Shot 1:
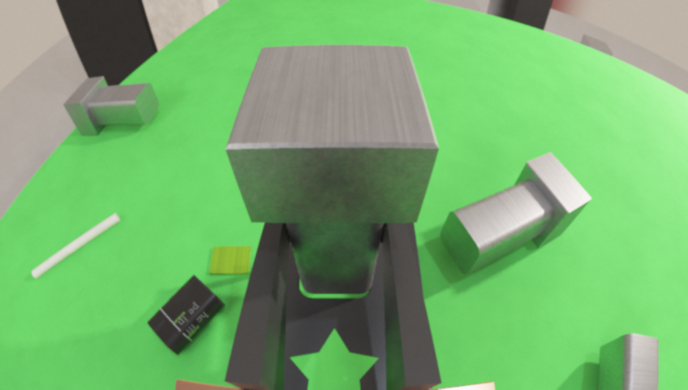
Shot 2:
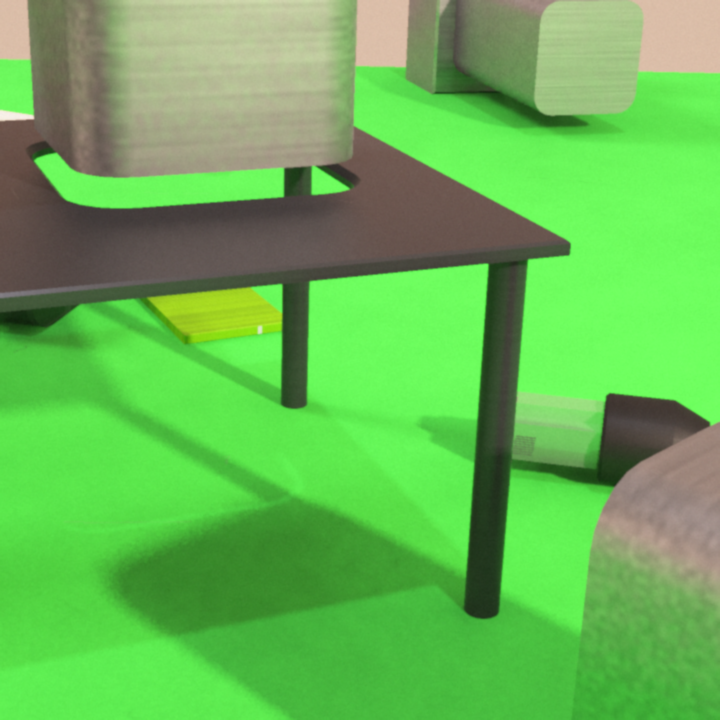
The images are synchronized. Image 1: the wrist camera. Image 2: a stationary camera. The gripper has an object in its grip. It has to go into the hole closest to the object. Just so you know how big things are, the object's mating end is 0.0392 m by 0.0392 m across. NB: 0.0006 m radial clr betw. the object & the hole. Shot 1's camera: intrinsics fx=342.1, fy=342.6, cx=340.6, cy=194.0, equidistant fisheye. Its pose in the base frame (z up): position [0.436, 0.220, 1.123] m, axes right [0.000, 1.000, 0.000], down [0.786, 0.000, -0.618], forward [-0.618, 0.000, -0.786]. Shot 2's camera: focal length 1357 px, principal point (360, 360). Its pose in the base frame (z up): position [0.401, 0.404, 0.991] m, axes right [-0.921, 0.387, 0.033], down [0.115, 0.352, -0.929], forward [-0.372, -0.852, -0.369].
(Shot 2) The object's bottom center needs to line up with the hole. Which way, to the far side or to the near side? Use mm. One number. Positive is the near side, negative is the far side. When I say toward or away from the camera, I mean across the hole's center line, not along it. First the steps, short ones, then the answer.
Shot 2: bottom at (189, 139), hole at (188, 163)
Shot 1: bottom at (336, 262), hole at (334, 264)
Let g be the gap along the axis, d the offset away from shot 2's camera, and s the offset to the right in shot 2
s ≈ 0.1 mm
In shot 2 it looks 3.5 mm out along the axis: 0.97 g + 0.23 d = 3.5
In shot 1 it looks 1.1 mm across the axis (right is positive): -0.95 d + 0.31 s = 1.1
Solving: g = 3.9 mm, d = -1.1 mm
Final answer: -1.1
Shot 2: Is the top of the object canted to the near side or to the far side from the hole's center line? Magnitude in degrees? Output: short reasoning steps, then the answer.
Bottom at (189, 139)
10 mm back along its center line: (188, 68)
If it were straight, that would be at (188, 68)
The difference has a component of 0.0 px to the far side
At about 1.23 px/mm, that's 0.0 / 1.23 = 0.0 mm
Its top leans asin(0.0 / 10) = 0° that way
Final answer: 0°
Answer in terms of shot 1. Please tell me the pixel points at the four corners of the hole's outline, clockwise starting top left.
(302, 235), (368, 235), (371, 296), (298, 296)
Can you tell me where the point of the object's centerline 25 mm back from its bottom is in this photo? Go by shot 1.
(336, 240)
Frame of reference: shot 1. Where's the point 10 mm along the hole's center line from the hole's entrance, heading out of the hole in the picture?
(334, 257)
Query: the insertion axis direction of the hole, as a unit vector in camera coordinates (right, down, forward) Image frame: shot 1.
[0.00, 0.62, 0.79]
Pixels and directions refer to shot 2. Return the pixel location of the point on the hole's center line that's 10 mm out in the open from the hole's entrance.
(187, 94)
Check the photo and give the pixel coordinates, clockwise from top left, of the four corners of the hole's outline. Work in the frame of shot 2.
(23, 141), (273, 127), (371, 188), (79, 209)
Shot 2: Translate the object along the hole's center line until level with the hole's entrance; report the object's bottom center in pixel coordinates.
(189, 165)
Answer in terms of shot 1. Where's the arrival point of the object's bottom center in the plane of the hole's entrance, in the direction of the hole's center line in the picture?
(336, 265)
